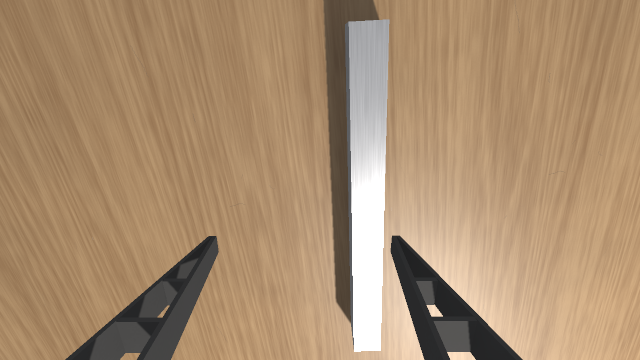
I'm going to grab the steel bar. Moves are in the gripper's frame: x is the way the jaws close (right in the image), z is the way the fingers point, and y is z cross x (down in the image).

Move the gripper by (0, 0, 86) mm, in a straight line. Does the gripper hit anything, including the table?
Yes
